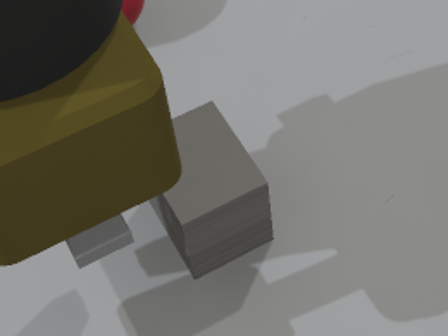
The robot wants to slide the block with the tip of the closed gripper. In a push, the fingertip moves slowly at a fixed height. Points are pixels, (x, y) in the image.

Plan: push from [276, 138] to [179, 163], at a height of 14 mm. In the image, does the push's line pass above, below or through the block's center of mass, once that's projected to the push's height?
Above it

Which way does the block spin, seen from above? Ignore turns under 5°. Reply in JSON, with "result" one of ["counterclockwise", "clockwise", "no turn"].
{"result": "counterclockwise"}
